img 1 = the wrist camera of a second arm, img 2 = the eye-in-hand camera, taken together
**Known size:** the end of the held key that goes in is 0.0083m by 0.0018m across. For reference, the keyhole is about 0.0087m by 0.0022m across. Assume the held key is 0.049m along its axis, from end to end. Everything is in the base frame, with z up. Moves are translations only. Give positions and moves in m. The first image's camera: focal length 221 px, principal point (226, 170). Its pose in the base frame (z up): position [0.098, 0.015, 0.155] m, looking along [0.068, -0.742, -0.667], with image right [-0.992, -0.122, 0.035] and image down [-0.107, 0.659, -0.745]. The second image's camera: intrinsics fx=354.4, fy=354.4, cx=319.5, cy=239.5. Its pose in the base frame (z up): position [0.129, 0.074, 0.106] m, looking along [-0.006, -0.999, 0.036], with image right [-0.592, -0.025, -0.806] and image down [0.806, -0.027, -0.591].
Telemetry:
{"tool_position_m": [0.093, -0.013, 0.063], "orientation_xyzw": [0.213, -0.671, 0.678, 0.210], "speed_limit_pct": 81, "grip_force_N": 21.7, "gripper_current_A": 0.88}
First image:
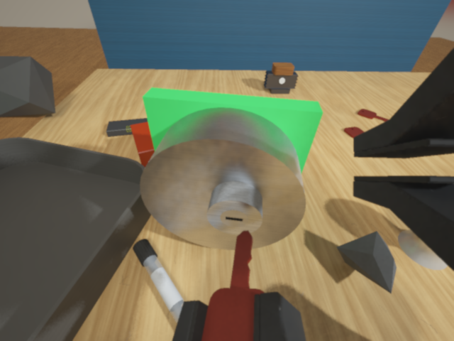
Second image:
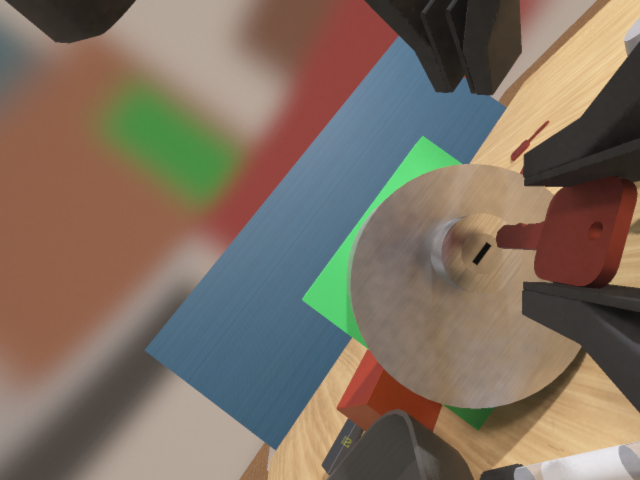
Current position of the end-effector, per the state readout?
[0.093, -0.013, 0.063]
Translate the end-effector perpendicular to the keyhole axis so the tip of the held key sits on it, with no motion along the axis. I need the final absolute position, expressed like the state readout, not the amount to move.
[0.099, -0.013, 0.062]
